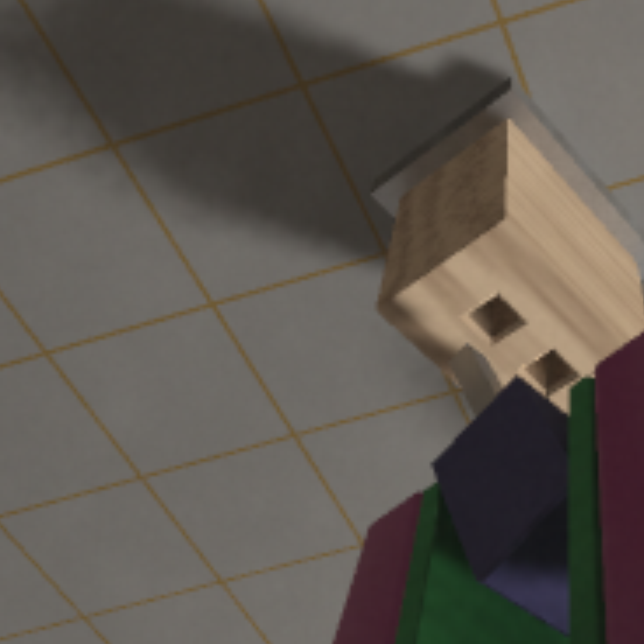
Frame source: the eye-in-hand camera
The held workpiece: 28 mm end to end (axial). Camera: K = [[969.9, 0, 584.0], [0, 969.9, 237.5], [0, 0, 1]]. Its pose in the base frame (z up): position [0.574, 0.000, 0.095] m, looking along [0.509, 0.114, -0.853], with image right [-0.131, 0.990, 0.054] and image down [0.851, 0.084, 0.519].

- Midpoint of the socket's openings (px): [522, 347]
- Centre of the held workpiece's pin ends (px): [498, 383]
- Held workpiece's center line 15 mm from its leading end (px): [551, 477]
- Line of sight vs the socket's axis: 38°
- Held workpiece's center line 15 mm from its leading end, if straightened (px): [493, 510]
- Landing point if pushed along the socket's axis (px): [498, 360]

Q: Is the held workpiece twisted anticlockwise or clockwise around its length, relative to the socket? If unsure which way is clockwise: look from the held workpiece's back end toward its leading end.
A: Anticlockwise

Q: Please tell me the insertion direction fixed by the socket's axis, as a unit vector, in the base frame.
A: [0.00, 0.00, -1.00]

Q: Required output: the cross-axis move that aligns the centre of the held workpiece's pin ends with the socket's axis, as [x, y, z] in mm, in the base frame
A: [-1.8, 2.0, 0.0]

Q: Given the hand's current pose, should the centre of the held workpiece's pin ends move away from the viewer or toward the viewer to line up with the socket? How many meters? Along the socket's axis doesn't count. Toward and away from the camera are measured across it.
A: Toward, 0.002 m

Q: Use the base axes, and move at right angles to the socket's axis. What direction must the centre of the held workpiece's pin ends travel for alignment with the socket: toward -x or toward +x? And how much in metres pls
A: -x, 0.002 m

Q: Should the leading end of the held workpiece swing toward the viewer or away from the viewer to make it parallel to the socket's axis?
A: Toward

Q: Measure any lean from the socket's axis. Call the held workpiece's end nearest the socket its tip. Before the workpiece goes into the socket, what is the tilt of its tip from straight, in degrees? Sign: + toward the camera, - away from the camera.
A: -10°

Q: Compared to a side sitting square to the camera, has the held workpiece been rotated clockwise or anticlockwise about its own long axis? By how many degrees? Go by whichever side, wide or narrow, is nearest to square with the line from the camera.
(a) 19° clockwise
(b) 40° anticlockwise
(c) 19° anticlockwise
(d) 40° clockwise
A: c

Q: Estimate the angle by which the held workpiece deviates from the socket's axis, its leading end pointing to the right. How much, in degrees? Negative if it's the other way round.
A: -17

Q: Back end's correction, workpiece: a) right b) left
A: b

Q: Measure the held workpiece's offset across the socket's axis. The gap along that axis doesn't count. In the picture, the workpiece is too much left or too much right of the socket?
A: Too much left
